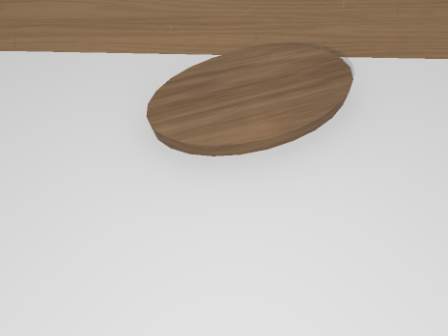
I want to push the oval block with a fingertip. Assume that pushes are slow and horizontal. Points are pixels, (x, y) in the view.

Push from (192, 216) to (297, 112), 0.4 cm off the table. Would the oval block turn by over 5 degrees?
Yes.
